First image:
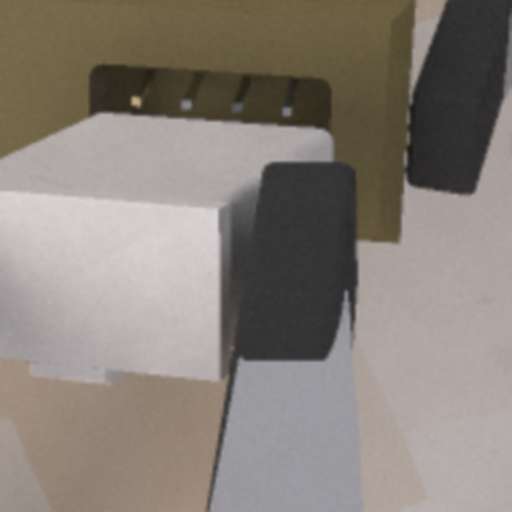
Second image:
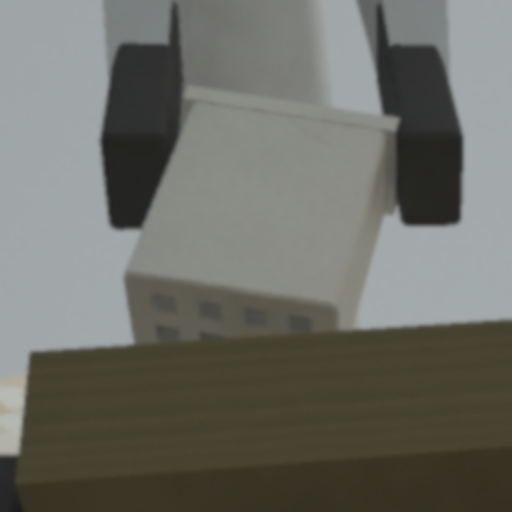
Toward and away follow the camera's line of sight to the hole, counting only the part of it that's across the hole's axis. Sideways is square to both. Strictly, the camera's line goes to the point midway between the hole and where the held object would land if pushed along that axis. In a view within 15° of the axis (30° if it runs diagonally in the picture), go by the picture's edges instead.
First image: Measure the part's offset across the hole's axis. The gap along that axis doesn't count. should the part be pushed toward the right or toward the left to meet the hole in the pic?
toward the left
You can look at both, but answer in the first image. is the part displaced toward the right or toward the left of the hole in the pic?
toward the right
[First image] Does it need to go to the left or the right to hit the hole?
left
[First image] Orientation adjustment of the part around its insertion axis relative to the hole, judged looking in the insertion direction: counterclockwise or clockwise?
clockwise
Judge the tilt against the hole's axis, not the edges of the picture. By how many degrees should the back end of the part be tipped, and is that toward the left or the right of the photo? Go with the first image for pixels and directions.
15.3°, toward the right.
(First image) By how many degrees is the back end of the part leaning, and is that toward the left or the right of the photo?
15.3°, toward the left.
